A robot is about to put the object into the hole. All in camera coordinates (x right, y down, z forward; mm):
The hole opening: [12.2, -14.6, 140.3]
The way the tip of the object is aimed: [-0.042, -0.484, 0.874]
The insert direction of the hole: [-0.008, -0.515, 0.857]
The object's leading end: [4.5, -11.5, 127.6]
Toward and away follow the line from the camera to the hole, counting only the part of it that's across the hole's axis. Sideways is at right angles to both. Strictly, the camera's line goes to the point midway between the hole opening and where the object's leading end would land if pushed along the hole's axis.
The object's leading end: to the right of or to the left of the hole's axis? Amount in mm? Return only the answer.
Left, 7.1 mm

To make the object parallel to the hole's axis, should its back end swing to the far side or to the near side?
Far side

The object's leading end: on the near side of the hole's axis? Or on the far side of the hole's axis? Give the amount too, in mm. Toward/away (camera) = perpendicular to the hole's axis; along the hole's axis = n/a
Near side, 5.1 mm

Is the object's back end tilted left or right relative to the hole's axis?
Right
